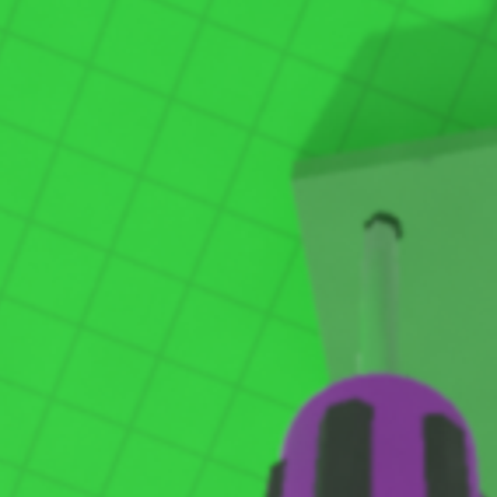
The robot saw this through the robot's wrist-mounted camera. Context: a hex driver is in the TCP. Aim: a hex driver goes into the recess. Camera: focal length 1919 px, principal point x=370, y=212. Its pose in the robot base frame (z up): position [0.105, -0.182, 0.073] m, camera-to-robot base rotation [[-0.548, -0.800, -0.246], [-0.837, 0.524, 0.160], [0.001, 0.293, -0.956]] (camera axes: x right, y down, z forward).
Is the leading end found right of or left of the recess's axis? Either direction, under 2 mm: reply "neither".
neither
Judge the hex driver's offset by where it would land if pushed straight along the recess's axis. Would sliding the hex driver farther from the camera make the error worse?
No
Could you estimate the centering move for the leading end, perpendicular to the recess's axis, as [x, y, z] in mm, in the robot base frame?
[-0.9, 0.1, 0.0]
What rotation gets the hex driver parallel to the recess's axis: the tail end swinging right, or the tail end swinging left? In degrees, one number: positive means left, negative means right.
-1
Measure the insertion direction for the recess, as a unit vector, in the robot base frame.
[0.00, 0.00, -1.00]
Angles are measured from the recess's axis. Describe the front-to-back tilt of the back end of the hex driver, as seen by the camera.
Leaning away from the camera
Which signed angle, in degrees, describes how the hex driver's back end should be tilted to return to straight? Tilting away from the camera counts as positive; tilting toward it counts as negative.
-2°
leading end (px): x=380, y=236
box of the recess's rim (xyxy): [364, 211, 402, 248]
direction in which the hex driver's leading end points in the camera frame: [0.01, -0.32, 0.95]
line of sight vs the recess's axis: 18°
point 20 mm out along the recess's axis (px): x=384, y=282
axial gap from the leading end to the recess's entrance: 5.1 mm
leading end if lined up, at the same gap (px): x=383, y=242
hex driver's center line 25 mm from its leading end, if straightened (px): x=381, y=306
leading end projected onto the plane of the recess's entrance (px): x=380, y=223
